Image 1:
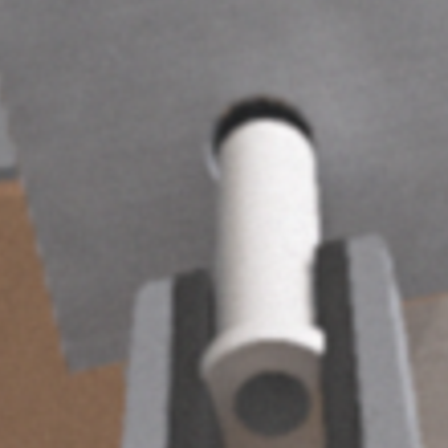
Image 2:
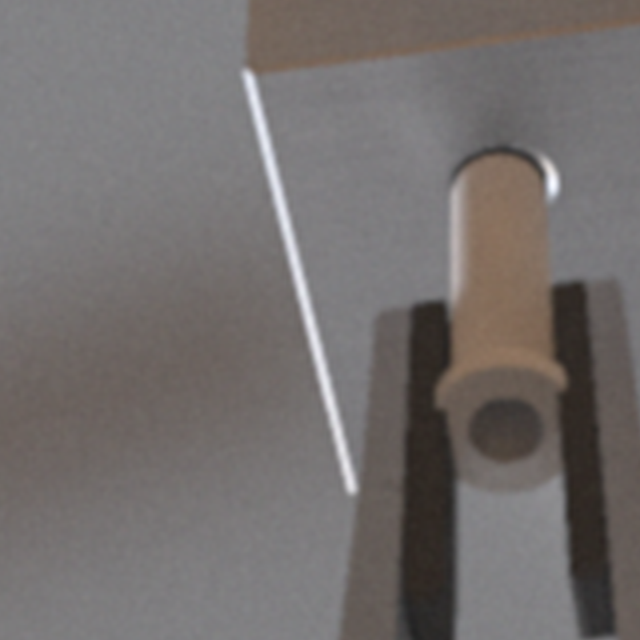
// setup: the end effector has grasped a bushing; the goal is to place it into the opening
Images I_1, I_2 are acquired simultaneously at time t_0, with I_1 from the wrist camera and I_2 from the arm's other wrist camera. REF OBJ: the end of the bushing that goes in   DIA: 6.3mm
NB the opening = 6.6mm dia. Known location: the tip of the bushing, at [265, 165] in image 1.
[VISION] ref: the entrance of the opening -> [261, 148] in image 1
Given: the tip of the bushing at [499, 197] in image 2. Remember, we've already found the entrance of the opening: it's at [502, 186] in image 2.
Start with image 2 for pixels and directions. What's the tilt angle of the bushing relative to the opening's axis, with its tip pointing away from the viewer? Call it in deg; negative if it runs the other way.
+15

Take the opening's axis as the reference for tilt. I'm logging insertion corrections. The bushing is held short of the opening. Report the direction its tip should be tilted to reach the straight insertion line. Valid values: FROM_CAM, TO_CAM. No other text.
TO_CAM
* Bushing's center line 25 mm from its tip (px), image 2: [505, 389]
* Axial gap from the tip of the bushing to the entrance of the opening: 2 mm
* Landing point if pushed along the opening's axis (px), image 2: [498, 177]
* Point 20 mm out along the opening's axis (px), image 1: [248, 214]
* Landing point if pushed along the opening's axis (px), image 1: [266, 159]
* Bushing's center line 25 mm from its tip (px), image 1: [271, 362]
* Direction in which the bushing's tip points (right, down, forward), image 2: [-0.02, -0.40, 0.92]
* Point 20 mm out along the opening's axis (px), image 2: [515, 401]
